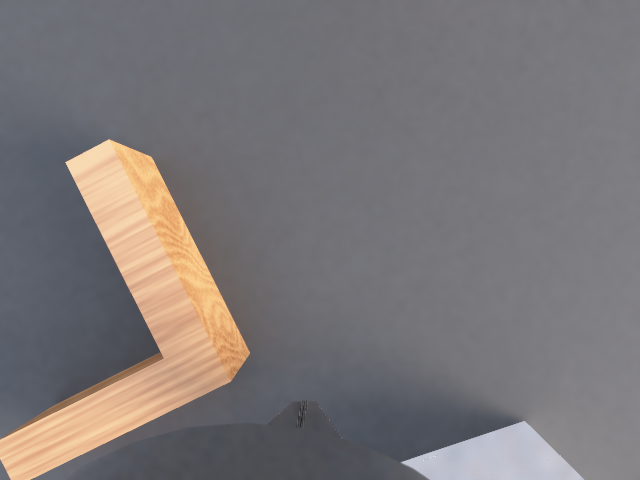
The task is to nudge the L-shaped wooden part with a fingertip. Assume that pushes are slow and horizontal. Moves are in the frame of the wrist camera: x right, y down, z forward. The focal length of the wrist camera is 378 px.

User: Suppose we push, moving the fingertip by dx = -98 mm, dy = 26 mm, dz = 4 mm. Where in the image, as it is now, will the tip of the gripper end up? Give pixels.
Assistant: [20, 476]

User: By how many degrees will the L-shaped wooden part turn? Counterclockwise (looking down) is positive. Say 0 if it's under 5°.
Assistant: 0

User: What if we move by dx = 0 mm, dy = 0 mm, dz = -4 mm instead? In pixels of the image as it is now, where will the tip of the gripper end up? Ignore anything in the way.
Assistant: [304, 411]

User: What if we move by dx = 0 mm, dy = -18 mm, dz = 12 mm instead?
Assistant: [306, 343]

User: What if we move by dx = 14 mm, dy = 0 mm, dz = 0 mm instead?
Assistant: [346, 406]
